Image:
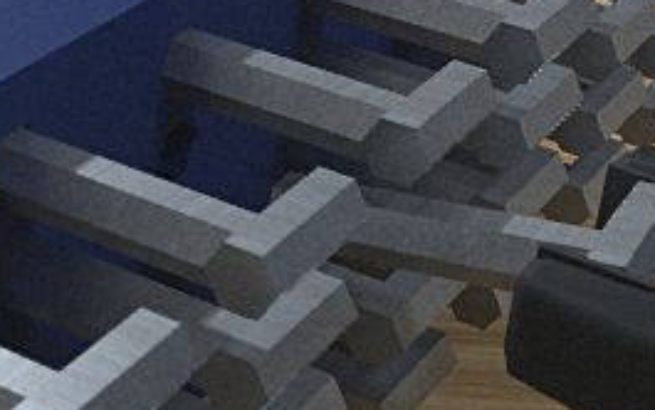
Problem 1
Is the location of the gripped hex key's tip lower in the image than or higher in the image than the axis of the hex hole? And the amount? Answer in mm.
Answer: lower, 2 mm
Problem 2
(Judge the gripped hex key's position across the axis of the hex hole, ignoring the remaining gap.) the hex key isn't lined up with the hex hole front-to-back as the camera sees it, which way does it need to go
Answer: back, away from the camera
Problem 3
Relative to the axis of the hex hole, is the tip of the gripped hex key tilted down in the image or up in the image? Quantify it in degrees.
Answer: down, 8°
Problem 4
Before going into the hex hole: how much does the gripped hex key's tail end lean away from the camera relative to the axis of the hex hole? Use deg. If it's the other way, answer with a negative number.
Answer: -2
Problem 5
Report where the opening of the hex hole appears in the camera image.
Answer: (179,154)
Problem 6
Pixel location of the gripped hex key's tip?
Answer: (278,206)
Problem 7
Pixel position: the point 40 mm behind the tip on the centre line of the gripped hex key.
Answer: (584,267)
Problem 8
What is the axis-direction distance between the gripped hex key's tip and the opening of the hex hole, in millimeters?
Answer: 18 mm
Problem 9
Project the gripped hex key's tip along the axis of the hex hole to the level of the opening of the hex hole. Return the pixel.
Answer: (163,164)
